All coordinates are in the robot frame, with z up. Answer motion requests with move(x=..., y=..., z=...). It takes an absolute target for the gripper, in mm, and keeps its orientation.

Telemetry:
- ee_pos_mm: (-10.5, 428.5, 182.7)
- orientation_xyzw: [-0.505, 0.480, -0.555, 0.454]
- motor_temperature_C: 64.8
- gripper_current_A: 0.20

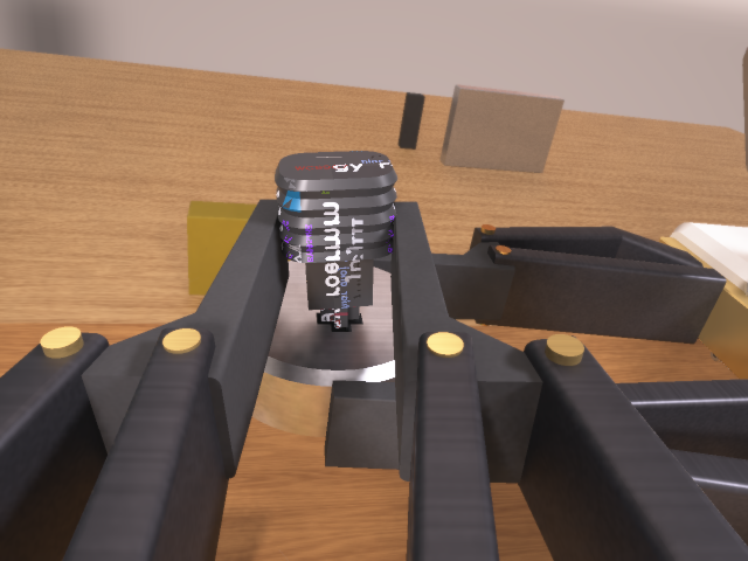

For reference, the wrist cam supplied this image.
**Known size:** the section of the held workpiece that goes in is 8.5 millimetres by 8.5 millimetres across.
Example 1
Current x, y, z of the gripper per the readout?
(-10.5, 428.5, 182.7)
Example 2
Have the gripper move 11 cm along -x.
move(x=-120.5, y=428.5, z=182.7)
